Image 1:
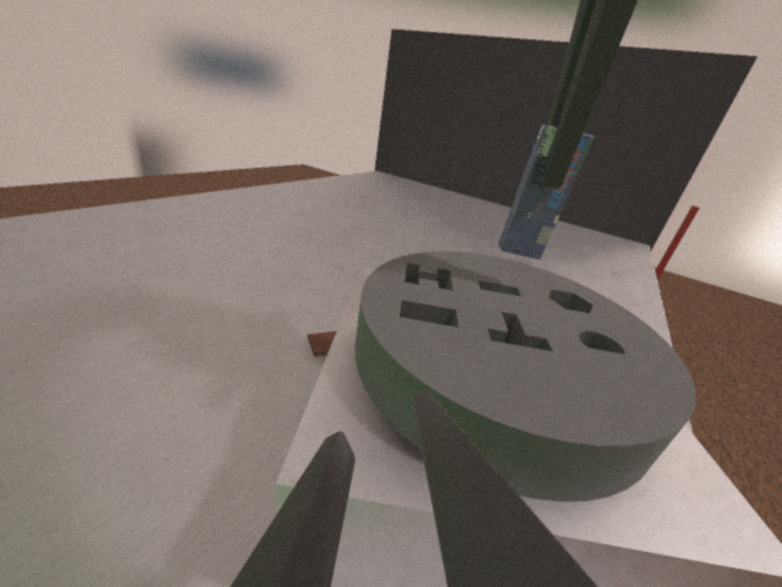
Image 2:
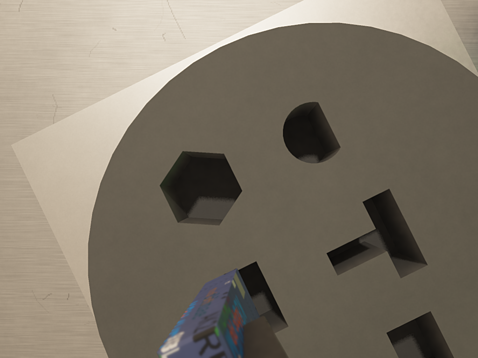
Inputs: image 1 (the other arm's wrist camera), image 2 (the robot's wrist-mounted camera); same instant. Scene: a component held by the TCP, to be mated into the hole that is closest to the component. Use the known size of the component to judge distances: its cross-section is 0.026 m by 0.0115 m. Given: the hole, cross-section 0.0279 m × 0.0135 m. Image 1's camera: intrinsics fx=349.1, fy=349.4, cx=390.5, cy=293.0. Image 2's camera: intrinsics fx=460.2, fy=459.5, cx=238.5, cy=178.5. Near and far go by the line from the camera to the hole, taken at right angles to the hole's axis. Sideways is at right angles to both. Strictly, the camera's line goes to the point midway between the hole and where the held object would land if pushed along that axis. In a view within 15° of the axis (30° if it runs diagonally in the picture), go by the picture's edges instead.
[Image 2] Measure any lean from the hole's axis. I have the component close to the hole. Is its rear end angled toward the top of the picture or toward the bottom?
Top

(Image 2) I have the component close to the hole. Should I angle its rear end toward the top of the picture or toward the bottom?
Bottom

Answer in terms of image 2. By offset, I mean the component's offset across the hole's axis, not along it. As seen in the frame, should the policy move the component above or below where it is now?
Below

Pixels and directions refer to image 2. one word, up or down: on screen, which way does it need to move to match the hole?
down

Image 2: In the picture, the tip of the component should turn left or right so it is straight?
left

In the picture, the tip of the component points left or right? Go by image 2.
right
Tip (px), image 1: (518, 252)
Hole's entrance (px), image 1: (499, 288)
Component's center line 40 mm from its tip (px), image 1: (542, 191)
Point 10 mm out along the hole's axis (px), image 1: (503, 275)
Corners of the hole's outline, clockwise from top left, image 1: (477, 280), (517, 287), (521, 296), (480, 289)
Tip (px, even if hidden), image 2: (238, 311)
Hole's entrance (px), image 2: (256, 301)
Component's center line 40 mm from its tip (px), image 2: (231, 348)
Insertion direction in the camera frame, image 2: [0.01, 0.02, 1.00]
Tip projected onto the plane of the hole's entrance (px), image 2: (239, 293)
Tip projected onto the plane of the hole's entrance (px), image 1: (506, 286)

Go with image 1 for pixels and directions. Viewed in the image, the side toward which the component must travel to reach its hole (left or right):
Left

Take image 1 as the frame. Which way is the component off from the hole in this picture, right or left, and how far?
Right, 4.0 mm
